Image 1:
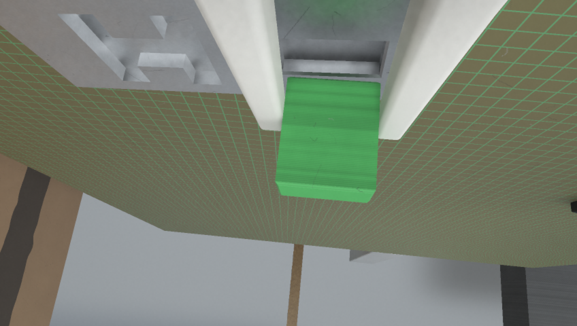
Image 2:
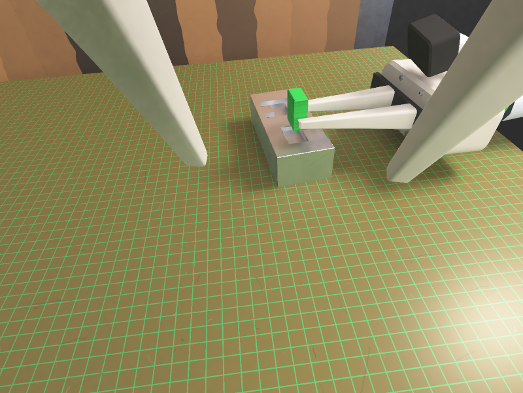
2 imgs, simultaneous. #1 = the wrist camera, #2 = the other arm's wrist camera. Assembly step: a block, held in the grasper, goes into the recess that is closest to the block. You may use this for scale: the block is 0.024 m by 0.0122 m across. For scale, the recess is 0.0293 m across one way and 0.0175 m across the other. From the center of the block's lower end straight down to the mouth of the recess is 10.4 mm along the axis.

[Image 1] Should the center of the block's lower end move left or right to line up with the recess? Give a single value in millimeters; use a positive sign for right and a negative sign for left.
-1.4
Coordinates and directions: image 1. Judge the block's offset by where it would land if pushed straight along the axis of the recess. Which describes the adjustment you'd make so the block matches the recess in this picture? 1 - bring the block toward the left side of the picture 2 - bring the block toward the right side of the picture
1
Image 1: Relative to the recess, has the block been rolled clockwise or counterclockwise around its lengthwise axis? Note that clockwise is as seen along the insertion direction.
clockwise
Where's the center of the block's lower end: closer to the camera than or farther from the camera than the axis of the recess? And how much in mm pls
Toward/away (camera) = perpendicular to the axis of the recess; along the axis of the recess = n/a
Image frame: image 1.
closer, 2.1 mm
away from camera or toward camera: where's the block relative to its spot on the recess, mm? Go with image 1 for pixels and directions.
toward camera, 2.1 mm
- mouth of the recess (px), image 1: (329, 59)
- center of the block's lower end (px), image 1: (332, 88)
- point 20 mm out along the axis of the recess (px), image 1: (324, 124)
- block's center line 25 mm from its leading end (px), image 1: (325, 176)
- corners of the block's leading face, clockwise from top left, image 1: (290, 76), (377, 82), (371, 100), (293, 95)
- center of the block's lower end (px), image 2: (296, 124)
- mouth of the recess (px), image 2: (293, 133)
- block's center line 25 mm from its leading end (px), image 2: (297, 98)
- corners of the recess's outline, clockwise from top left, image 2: (280, 127), (298, 124), (307, 140), (289, 143)
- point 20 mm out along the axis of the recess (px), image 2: (294, 114)
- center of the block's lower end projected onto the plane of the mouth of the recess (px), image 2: (296, 134)
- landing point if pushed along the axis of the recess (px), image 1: (335, 55)
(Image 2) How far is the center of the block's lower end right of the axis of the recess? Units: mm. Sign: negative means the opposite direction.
2.4
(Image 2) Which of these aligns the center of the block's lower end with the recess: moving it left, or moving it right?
left
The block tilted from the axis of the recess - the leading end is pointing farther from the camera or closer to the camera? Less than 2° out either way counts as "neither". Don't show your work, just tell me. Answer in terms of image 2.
neither
